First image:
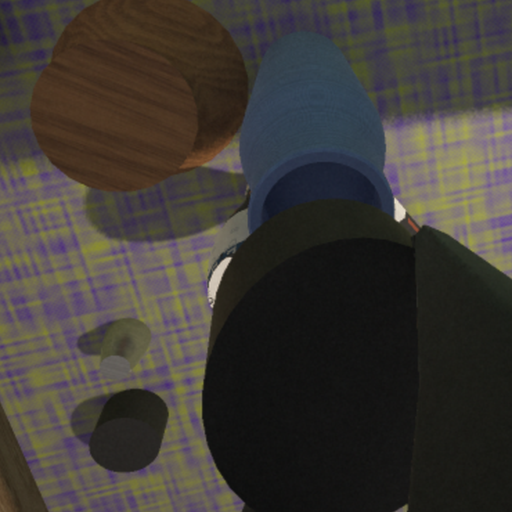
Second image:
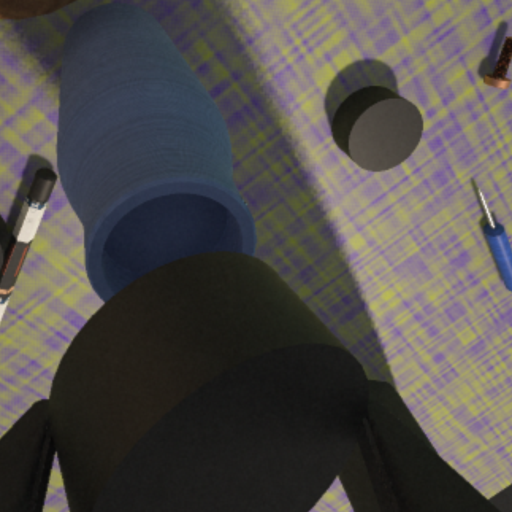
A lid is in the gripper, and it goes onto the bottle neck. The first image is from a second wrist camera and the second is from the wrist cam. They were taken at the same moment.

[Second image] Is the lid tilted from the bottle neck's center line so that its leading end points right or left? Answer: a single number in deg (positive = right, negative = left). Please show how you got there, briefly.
Leading end at [180, 362]
10 mm back along its center line: [213, 424]
If it were straight, that would be at [196, 430]
The difference has a component of 18.2 px right
At about 7.87 px/mm, that's 18.2 / 7.87 = 2.3 mm
Its rear end leans asin(2.3 / 10) = 13° that way, so its leading end points left
=> -13
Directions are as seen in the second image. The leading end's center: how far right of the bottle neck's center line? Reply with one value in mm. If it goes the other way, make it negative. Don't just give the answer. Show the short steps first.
Leading end at [180, 362], bottle neck at [174, 255]
Gap along the axis ≈ 22.3 mm
Pushed straight on, it lands at [156, 260]
Its miss has a component of 18.0 px left
Scale that way ≈ 5.37 px/mm
Offset = 18.0 / 5.37 = 3.4 mm
=> -3.4
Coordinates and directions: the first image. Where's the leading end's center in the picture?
[327, 309]
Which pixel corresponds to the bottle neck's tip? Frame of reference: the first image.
[322, 218]
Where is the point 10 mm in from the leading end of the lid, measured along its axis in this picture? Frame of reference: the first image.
[340, 348]
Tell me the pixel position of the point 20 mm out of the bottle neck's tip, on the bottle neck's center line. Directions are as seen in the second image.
[199, 342]
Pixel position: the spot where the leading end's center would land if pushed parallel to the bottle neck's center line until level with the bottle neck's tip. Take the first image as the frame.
[318, 231]
